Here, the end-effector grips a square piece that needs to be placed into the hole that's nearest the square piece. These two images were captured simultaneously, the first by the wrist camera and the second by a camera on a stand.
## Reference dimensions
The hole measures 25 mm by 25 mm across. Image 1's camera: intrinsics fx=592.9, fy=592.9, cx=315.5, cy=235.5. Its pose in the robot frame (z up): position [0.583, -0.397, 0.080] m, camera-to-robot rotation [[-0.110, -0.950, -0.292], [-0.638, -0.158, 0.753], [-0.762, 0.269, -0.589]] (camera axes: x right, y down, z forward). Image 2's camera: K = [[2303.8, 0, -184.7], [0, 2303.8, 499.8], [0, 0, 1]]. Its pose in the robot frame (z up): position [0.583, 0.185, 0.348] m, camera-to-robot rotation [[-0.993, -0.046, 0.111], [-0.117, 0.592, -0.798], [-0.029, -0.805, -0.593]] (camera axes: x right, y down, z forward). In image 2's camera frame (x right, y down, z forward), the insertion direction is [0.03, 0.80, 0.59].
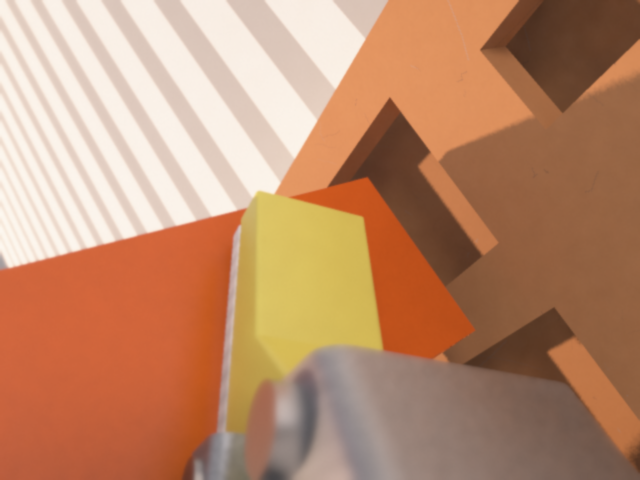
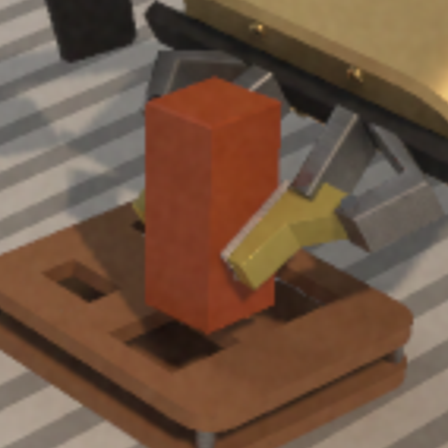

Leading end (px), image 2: [209, 306]
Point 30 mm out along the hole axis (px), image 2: [181, 238]
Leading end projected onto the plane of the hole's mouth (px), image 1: [412, 275]
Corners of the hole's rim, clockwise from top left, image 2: [107, 333], [176, 302], [242, 341], [171, 373]
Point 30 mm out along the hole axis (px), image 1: [222, 281]

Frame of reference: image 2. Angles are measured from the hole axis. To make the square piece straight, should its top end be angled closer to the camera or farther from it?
It should be angled closer to the camera.
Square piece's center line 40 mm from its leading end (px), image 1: [102, 416]

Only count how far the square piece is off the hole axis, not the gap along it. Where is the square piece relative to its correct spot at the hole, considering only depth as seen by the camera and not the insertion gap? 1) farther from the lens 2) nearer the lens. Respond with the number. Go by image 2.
1

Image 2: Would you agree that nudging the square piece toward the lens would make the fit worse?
No
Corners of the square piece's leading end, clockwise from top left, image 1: [371, 184], [471, 325], [374, 391], [297, 269]

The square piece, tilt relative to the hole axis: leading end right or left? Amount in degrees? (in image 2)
Right, 3 degrees

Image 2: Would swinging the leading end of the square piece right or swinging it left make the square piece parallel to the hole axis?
Left
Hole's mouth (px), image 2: [174, 337]
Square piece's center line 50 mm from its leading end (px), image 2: [212, 129]
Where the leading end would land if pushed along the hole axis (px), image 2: [206, 333]
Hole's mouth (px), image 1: [394, 218]
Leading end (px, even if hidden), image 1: [373, 293]
